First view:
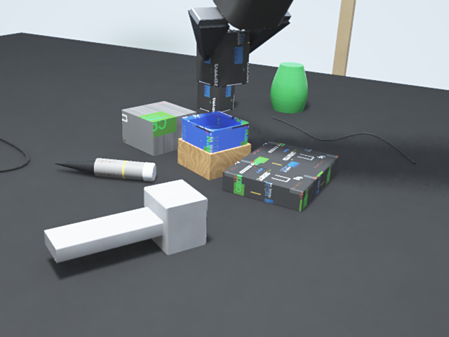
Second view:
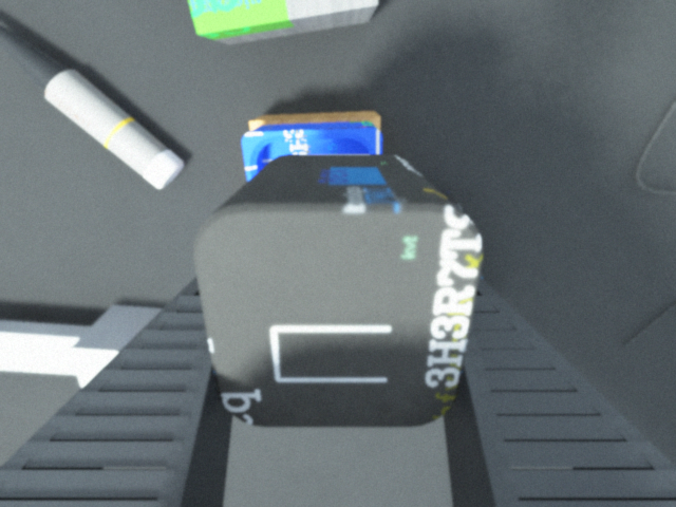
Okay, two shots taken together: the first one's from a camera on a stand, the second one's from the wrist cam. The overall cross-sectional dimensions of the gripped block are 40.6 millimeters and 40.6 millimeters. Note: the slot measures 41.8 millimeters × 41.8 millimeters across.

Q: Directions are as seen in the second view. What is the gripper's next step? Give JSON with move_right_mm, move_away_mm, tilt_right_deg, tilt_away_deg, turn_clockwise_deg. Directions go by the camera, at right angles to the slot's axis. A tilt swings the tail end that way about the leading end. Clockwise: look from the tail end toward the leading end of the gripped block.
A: {"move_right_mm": -8.0, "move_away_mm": 3.6, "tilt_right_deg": 0, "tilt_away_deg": 3, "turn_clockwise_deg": -2}
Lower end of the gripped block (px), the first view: (222, 82)
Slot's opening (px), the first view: (215, 120)
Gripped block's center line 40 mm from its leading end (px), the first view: (222, 39)
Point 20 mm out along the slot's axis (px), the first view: (216, 100)
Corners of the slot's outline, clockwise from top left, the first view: (185, 118), (218, 112), (245, 122), (212, 129)
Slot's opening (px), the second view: (315, 198)
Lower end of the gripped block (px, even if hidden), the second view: (337, 229)
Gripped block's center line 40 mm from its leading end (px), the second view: (338, 306)
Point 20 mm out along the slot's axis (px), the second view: (312, 217)
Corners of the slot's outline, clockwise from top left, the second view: (252, 142), (371, 138), (371, 247), (266, 250)
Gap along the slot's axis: 36.9 mm
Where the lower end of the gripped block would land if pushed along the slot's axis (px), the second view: (337, 191)
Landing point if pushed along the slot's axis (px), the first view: (220, 118)
